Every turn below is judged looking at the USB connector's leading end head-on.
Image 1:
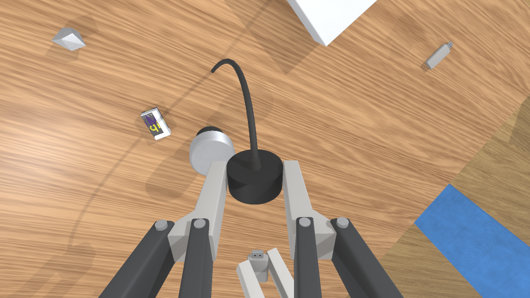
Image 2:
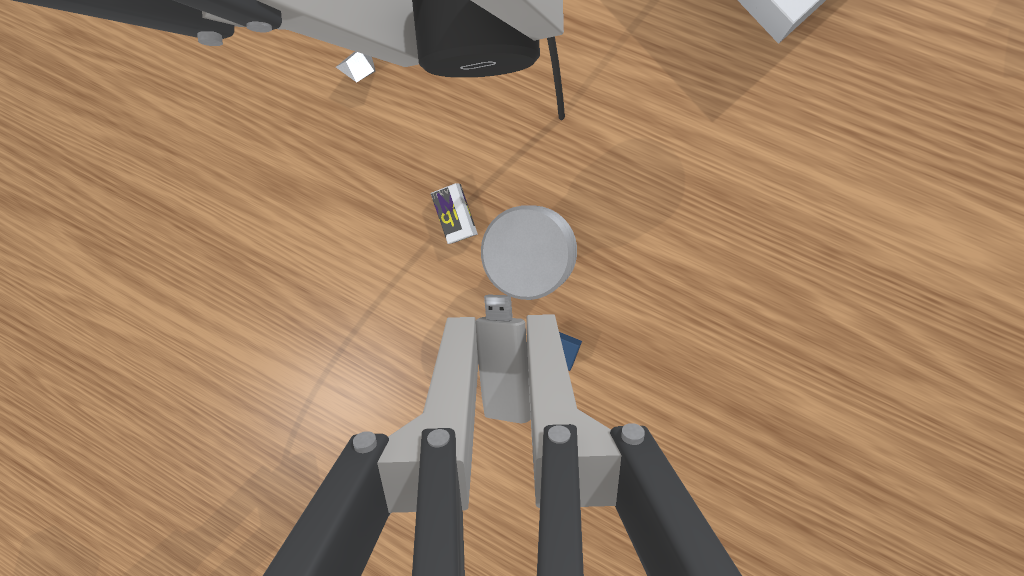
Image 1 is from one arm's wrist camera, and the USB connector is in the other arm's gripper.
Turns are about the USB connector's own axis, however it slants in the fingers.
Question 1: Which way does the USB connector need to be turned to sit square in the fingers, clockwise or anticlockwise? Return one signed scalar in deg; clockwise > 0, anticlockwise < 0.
-29.2
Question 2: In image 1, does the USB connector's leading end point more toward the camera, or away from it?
Toward
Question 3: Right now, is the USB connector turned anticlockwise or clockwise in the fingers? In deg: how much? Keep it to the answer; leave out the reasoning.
Clockwise, 29.2°
